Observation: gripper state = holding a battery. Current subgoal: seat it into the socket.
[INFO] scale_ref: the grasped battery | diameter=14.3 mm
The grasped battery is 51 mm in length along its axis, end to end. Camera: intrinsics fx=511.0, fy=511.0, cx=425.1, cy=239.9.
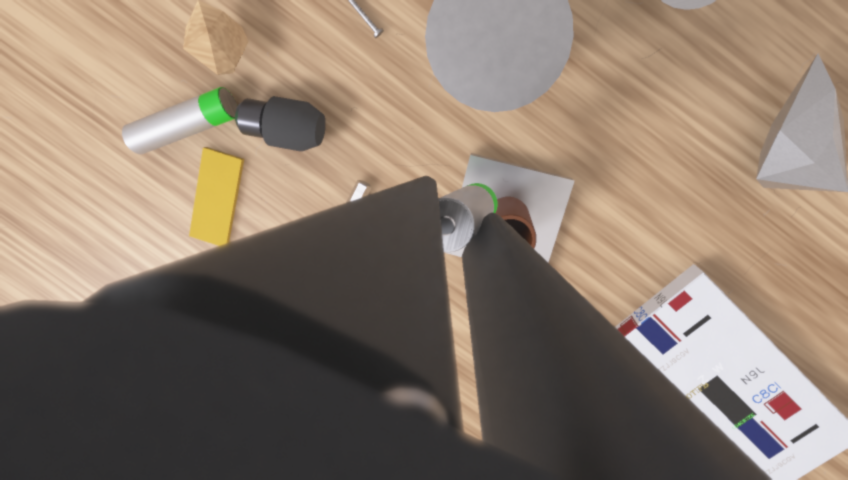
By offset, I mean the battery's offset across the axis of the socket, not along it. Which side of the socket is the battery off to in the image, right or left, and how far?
Left, 12 mm
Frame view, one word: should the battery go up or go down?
down
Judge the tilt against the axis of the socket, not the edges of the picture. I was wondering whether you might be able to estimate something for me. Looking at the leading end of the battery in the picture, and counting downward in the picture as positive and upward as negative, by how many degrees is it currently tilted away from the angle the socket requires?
+5°
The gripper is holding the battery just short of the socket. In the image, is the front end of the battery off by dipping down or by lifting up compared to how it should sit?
down
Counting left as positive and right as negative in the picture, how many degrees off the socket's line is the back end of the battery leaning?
8°
